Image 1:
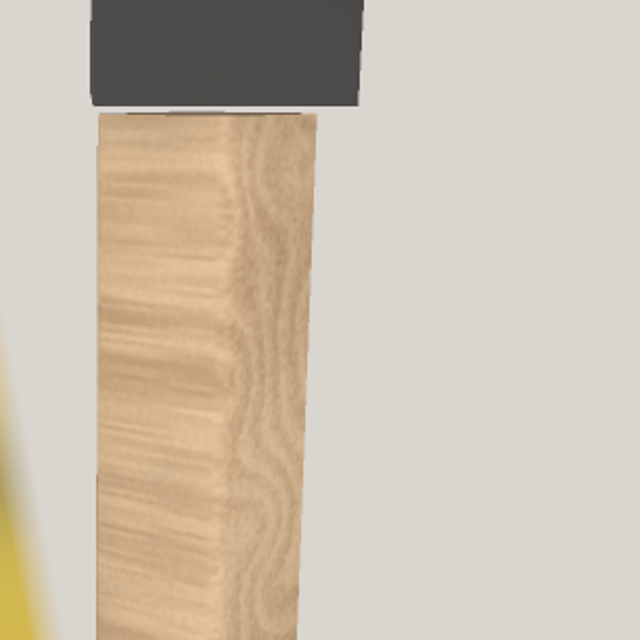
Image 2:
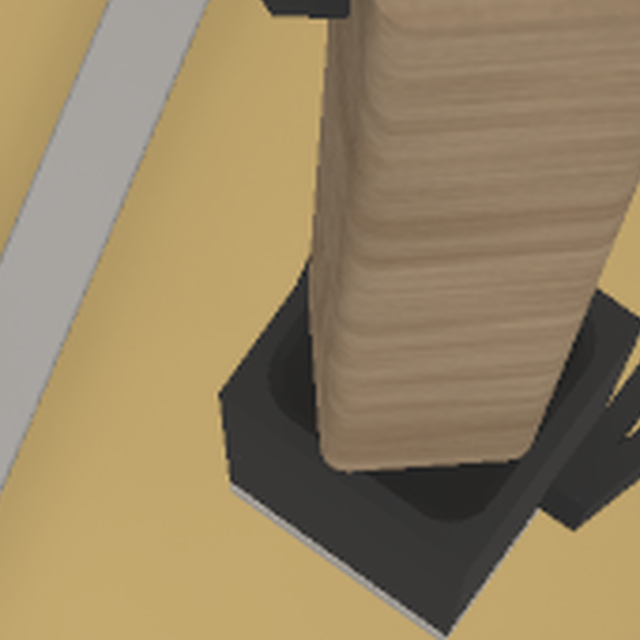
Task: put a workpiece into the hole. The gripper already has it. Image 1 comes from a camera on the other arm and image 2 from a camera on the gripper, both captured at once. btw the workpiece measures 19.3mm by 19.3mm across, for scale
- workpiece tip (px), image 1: (207, 113)
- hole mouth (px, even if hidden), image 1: (213, 99)
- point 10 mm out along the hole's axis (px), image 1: (211, 188)
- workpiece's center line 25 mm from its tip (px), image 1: (203, 328)
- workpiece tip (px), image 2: (420, 359)
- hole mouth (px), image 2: (432, 357)
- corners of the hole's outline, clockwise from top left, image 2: (404, 187), (601, 329), (460, 527), (262, 385)
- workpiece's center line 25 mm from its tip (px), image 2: (441, 268)
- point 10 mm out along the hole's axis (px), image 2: (437, 327)
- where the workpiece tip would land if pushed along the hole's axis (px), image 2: (420, 364)
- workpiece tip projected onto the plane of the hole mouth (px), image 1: (208, 99)
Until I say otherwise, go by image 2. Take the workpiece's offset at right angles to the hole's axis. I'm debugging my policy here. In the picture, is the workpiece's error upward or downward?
Downward
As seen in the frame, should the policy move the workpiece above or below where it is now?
Above
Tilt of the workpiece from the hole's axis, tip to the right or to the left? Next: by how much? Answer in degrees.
1° left
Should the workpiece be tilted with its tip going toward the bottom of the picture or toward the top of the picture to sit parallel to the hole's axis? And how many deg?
2° up
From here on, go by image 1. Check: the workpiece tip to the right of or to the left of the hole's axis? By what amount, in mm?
0.6 mm left
